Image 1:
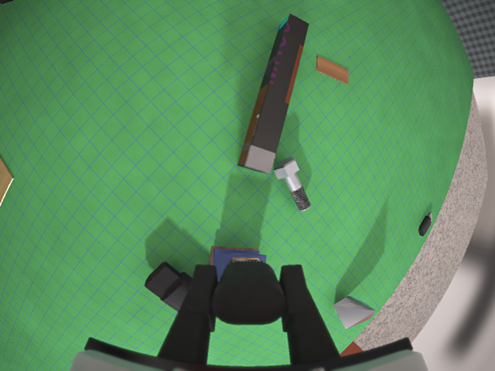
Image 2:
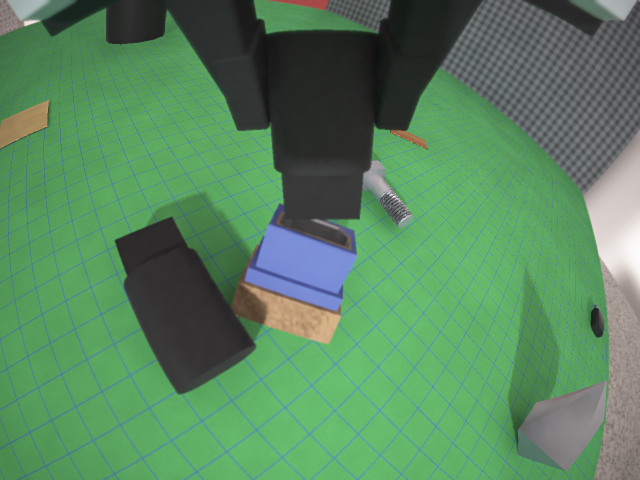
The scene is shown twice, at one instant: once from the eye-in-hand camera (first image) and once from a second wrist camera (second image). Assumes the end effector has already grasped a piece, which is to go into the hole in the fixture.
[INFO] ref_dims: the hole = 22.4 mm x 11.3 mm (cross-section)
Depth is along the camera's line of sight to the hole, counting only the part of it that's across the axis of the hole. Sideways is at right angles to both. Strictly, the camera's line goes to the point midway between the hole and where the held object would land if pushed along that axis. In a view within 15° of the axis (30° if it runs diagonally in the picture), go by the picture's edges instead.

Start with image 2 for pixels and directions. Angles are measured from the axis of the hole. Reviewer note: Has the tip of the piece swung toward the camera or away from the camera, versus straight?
The tip has swung 11° away from the camera.

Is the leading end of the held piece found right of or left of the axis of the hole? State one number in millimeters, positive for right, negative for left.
0

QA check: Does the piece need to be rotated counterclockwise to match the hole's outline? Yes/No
No

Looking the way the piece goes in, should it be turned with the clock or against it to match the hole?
With it

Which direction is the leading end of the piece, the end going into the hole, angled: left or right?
right

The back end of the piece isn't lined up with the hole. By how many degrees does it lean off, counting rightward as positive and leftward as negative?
-19°

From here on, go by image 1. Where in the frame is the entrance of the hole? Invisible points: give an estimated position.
(245, 268)

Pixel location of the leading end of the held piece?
(248, 269)

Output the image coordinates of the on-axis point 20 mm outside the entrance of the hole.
(258, 272)

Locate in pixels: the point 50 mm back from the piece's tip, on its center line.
(248, 304)

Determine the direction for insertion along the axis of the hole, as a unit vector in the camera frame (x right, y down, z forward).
[-0.35, 0.24, 0.90]

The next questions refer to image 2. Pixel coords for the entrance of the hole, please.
(315, 227)

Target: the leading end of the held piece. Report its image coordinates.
(322, 210)

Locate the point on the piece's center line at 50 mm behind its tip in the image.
(322, 36)

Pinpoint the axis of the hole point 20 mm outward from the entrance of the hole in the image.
(339, 170)

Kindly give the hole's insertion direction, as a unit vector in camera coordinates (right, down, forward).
[-0.35, 0.81, 0.47]

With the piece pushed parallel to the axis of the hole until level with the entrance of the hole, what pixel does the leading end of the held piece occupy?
(315, 227)

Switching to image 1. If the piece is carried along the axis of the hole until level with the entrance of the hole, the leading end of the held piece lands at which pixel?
(245, 268)
